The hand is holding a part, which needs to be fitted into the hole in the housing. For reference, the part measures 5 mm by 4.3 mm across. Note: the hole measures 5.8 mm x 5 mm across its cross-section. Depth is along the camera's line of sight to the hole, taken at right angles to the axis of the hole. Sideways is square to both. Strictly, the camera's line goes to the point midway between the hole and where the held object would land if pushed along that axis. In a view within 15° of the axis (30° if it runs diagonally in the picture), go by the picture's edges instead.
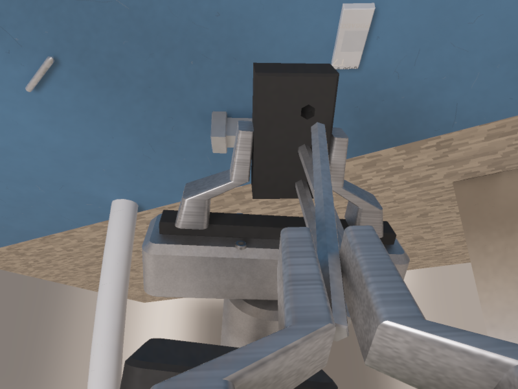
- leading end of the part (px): (318, 128)
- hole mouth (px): (307, 112)
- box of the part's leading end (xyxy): [311, 122, 325, 135]
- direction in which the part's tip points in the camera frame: [0.08, -0.57, 0.81]
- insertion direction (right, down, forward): [-0.06, -0.51, 0.86]
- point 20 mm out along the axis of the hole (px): (318, 132)
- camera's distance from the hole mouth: 15.3 cm
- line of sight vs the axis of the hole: 22°
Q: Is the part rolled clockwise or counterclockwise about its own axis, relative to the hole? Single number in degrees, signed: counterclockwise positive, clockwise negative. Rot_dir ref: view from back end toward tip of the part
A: 15
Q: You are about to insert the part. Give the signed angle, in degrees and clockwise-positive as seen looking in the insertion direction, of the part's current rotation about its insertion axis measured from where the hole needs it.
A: -15°
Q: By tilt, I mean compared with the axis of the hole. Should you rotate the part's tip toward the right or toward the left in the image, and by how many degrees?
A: Toward the left, 9°
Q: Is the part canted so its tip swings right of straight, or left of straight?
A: Right
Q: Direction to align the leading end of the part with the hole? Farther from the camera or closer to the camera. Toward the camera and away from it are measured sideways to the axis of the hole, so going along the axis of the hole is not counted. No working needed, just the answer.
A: farther
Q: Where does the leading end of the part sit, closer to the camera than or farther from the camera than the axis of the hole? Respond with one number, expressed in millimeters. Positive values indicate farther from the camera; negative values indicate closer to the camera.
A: -1.3
